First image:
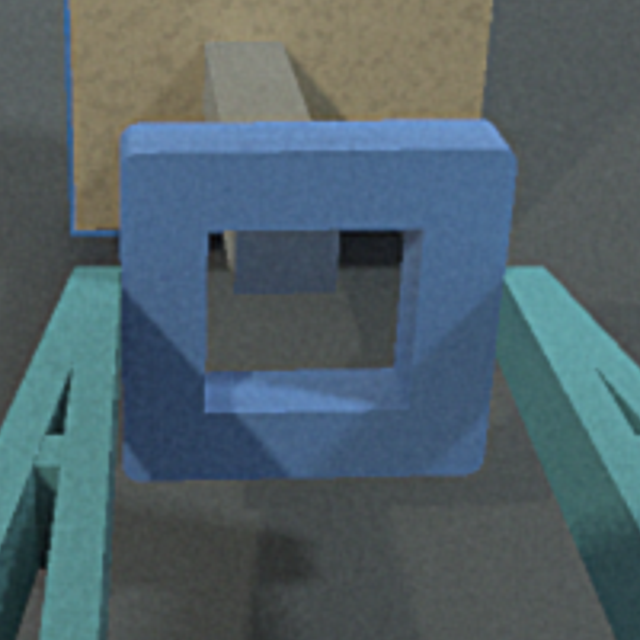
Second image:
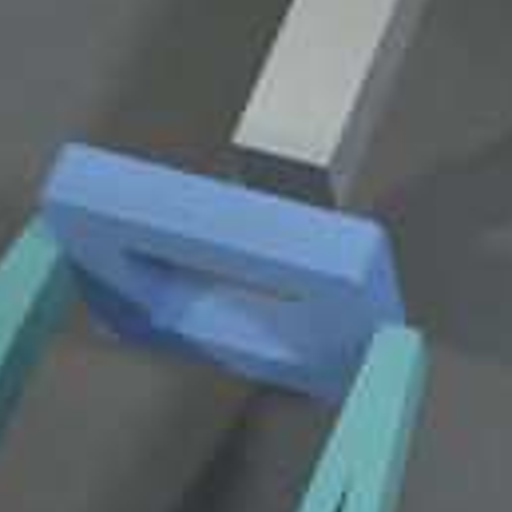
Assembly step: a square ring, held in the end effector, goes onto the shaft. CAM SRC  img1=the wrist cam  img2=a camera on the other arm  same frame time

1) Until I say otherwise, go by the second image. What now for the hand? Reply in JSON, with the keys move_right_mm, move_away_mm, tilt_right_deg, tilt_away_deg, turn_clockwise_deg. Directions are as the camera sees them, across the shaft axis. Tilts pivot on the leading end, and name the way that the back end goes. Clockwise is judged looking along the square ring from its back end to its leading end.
{"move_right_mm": 0.6, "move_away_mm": 1.7, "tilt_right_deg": 0, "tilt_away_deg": 0, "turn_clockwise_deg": 0}
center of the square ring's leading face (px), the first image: [301, 285]
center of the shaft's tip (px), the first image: [287, 248]
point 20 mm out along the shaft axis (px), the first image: [316, 359]
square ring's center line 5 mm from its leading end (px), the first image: [308, 313]
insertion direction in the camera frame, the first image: [-0.03, -0.35, 0.94]
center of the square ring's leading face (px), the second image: [246, 255]
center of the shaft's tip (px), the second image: [285, 178]
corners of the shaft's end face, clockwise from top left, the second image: [231, 142], [326, 167], [338, 213], [246, 189]
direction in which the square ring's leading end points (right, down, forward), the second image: [0.27, -0.80, 0.54]
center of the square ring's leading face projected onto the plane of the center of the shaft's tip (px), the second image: [283, 170]
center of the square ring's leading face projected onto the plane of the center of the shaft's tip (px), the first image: [287, 233]
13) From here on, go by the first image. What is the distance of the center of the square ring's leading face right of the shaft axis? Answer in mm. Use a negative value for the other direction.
0
